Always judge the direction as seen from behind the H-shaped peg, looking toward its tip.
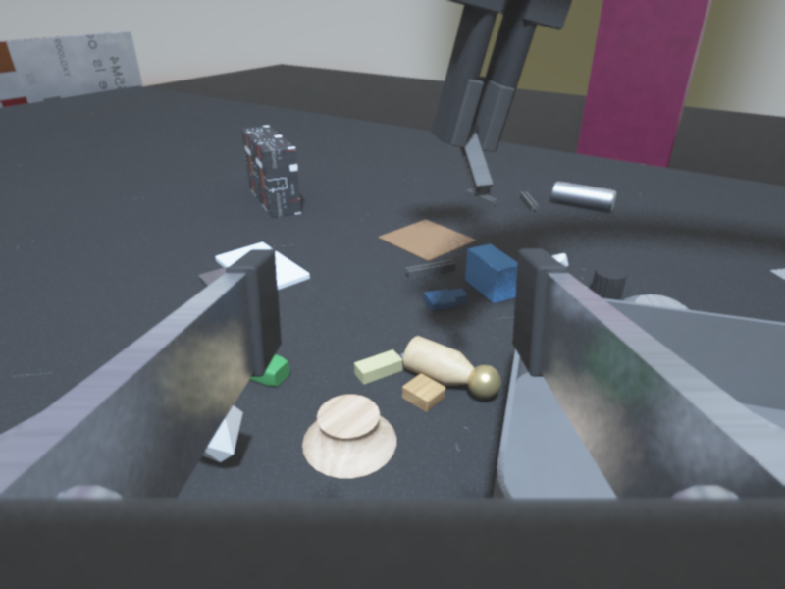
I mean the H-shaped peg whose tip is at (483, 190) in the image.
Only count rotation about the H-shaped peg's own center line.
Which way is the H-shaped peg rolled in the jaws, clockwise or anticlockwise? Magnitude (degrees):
clockwise, 17°
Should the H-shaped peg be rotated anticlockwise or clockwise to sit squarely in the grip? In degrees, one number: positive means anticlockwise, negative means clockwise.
17
